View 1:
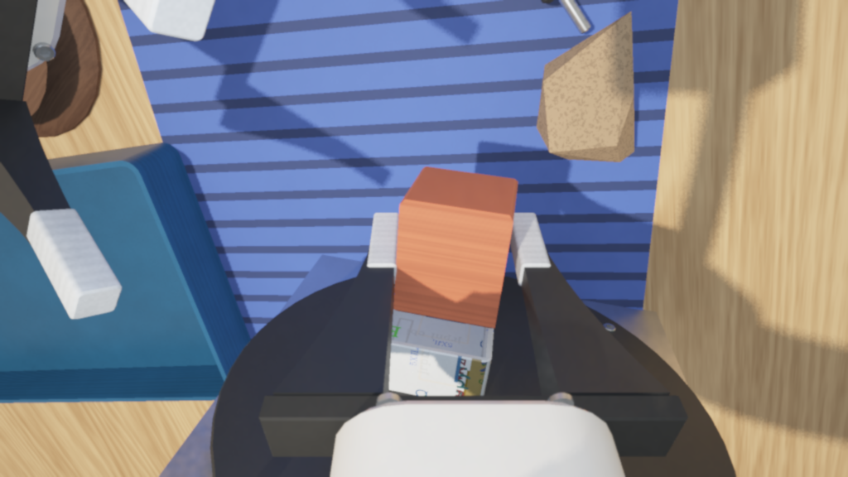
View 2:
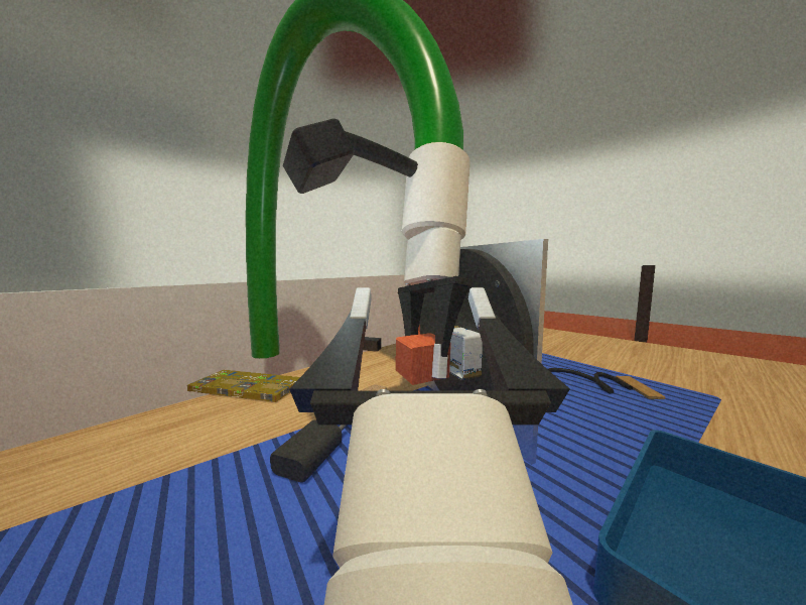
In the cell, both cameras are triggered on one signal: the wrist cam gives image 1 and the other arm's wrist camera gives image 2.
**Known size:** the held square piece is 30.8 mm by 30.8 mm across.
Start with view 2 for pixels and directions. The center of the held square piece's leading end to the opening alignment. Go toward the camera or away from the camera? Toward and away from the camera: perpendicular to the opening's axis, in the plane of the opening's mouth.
Toward
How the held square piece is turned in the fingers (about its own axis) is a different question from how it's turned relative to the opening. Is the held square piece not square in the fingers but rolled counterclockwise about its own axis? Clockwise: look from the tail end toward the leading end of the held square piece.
No
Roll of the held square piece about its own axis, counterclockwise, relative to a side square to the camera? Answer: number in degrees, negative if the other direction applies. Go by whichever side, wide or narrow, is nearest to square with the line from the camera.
-23
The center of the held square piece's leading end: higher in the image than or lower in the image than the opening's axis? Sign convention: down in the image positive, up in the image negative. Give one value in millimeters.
-0.6
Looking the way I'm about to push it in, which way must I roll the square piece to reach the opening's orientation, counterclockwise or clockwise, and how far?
Counterclockwise, 2°.
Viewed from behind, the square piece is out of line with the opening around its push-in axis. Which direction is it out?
Clockwise
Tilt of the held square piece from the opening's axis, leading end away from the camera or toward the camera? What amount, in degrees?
Away, 2°
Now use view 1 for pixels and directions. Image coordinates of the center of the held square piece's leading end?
[451, 294]
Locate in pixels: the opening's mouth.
[437, 314]
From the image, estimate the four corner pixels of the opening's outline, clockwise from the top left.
[398, 280], [488, 296], [483, 355], [376, 335]
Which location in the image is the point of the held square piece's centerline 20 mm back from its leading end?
[457, 240]
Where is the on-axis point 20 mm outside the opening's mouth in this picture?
[444, 262]
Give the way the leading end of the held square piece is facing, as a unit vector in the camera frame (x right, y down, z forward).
[-0.07, 0.88, 0.46]
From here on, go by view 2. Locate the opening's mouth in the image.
[450, 353]
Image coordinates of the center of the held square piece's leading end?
[440, 354]
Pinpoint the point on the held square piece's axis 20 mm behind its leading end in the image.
[421, 357]
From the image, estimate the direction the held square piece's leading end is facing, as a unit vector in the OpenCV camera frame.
[0.90, -0.06, 0.44]
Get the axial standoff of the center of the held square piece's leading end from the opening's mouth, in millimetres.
8.3 mm
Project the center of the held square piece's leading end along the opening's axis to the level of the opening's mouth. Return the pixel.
[448, 352]
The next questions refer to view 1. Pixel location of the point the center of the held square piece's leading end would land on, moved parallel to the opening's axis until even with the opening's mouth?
[448, 314]
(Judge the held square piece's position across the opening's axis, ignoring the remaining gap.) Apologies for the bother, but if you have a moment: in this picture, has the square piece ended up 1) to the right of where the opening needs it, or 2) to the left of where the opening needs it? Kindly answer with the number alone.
1
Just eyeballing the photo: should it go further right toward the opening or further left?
It should go further left.
